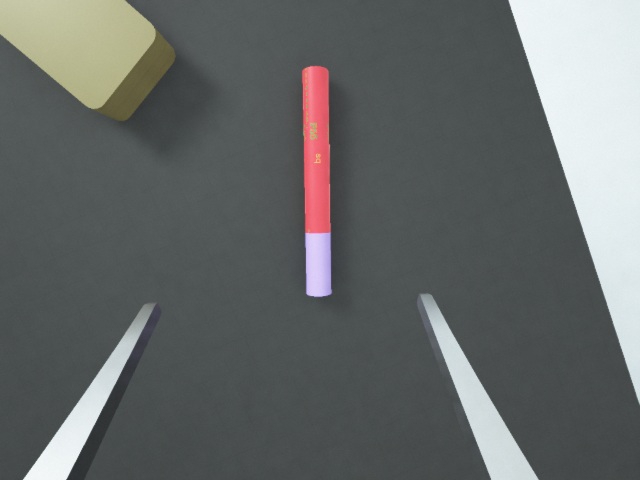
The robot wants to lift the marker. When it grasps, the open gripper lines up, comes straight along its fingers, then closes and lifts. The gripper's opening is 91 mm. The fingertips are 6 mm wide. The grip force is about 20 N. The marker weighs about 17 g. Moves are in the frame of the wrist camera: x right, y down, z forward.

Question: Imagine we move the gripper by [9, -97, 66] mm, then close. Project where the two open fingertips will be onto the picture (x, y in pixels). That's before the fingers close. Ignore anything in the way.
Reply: [233, 104] and [399, 99]

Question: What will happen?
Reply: The fingers miss it, and close on air.
